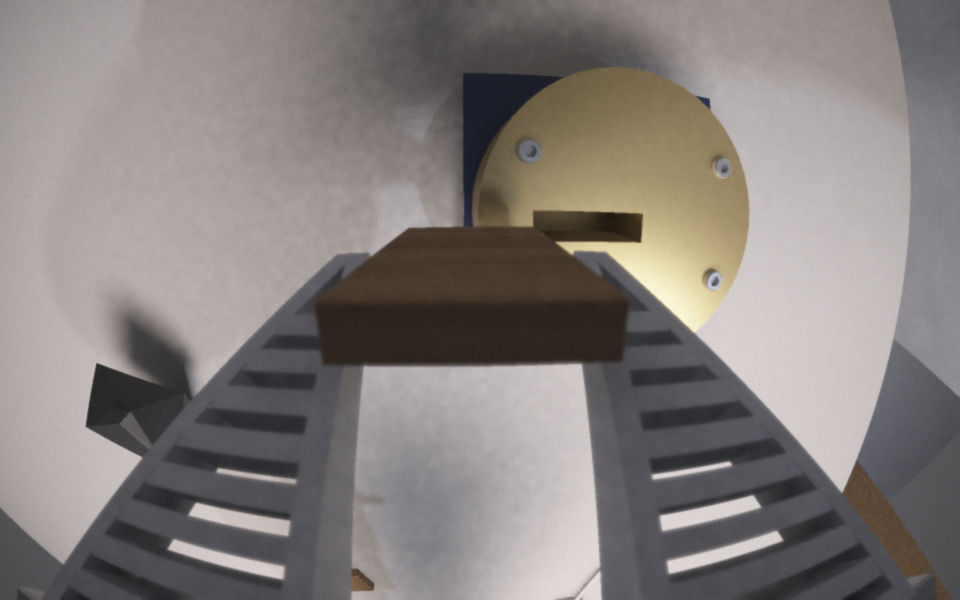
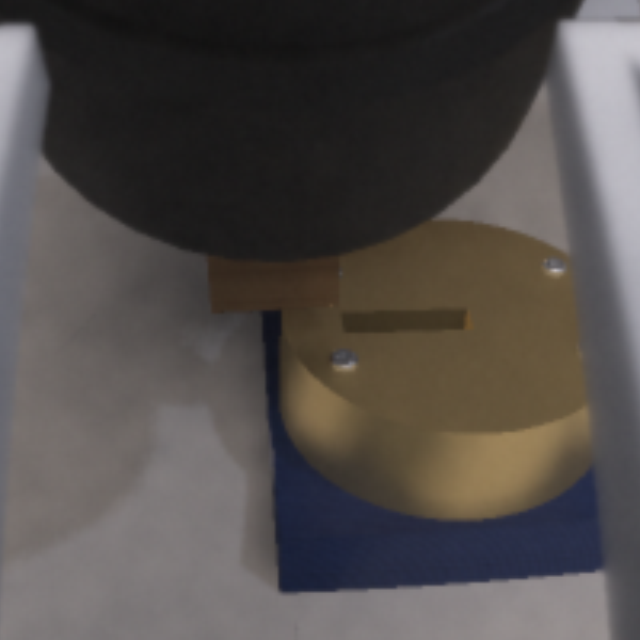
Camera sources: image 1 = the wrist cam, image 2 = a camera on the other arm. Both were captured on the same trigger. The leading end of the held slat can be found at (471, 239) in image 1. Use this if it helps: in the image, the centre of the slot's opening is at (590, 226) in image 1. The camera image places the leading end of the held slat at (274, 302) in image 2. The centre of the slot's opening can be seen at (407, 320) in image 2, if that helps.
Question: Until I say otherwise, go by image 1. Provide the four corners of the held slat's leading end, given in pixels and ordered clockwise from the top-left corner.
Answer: (408, 227), (533, 226), (533, 253), (409, 254)

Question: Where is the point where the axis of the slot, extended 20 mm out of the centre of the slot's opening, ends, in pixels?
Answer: (623, 238)

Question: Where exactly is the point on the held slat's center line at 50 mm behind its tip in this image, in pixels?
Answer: (472, 315)

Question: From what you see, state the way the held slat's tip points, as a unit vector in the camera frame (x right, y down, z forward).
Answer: [-0.02, -0.28, 0.96]

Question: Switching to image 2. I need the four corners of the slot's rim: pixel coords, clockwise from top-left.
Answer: (340, 312), (467, 308), (474, 329), (344, 333)

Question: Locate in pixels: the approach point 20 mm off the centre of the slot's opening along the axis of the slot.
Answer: (415, 243)

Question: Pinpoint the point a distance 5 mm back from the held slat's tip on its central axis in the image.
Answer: (274, 282)

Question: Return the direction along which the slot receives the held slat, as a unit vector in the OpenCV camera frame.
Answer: [-0.04, 0.86, 0.50]

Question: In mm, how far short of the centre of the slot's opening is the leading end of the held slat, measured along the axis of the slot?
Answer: 7.4 mm

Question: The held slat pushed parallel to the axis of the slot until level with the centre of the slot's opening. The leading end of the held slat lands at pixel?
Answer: (274, 330)

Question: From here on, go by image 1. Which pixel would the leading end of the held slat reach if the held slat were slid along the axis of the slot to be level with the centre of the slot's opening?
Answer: (469, 235)

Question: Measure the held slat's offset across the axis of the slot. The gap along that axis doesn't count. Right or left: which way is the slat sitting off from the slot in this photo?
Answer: left

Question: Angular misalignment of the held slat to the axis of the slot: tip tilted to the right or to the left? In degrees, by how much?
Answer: Right, 3 degrees

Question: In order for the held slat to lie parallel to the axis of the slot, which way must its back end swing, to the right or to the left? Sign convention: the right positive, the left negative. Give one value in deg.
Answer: 3

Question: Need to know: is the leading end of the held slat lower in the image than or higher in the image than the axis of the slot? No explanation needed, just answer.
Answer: Lower

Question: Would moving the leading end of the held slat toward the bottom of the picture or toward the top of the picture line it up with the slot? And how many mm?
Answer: Up, 2.2 mm

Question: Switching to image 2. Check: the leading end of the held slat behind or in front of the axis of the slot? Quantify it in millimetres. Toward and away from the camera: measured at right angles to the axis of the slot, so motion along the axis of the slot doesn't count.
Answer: In front, 6.1 mm
